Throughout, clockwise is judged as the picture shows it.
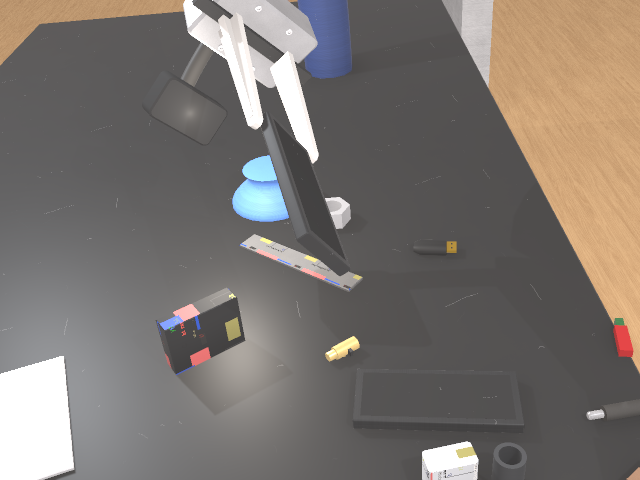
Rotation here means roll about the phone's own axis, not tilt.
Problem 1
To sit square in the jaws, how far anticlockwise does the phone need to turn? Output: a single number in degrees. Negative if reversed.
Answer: 11
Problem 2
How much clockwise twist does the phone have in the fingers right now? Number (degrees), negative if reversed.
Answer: 11
